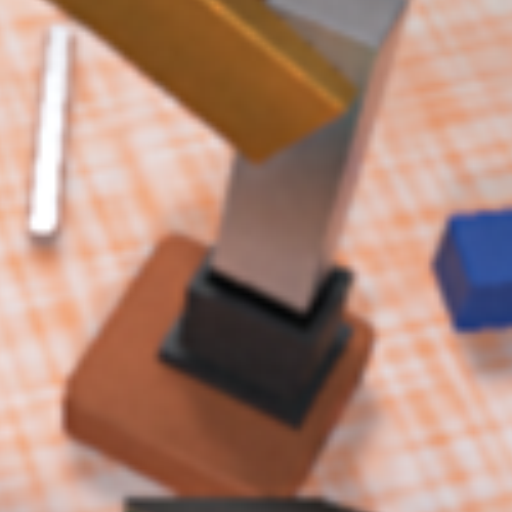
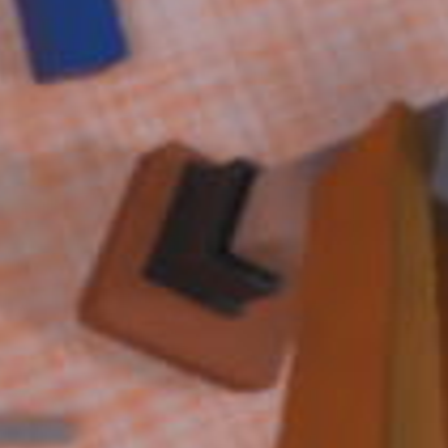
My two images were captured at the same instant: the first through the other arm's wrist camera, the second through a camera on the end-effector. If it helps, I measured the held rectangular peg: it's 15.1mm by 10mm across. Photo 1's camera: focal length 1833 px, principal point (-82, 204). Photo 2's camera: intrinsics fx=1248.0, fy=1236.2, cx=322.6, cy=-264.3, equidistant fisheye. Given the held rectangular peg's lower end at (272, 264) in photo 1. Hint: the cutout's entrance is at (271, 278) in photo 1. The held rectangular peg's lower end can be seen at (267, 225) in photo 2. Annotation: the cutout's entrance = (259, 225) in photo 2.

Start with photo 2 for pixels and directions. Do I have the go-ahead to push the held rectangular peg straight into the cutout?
Yes. It's lined up and straight, so guide it straight in.
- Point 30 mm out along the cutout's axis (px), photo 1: (303, 152)
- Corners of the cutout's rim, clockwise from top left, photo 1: (237, 225), (342, 274), (307, 333), (201, 282)
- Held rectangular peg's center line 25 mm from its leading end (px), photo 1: (298, 159)
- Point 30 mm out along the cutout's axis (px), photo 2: (353, 196)
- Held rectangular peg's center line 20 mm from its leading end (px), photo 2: (328, 205)
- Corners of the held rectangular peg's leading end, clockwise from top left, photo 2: (256, 174), (305, 198), (278, 276), (228, 252)
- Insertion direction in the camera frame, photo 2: [-0.51, 0.47, 0.72]
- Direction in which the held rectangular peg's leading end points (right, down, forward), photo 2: [-0.51, 0.47, 0.72]
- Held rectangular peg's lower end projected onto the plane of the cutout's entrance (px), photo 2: (258, 227)
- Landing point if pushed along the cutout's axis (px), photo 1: (269, 277)
